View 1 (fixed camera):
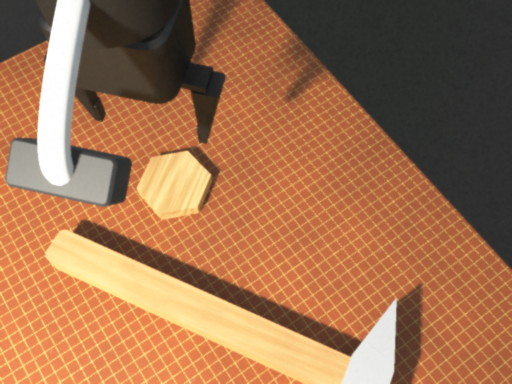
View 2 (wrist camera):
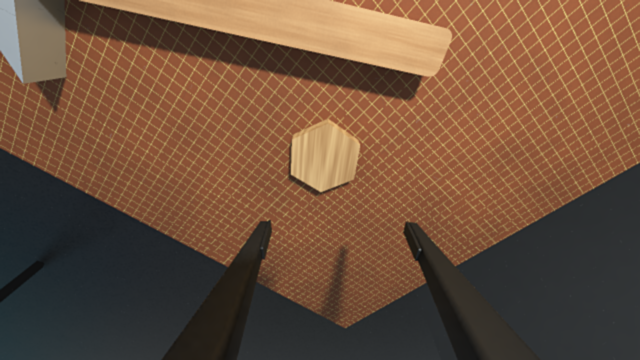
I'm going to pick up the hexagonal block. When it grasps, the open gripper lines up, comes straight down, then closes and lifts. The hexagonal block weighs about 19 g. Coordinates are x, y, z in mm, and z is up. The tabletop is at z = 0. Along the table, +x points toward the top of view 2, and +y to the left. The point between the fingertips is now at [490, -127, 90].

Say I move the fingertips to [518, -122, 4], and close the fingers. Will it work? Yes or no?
No

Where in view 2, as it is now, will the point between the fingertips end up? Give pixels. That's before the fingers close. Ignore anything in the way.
[326, 126]

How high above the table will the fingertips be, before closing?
4 mm

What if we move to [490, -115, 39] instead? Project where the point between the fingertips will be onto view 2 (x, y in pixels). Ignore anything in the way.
[317, 178]

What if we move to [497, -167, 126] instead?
[440, 272]
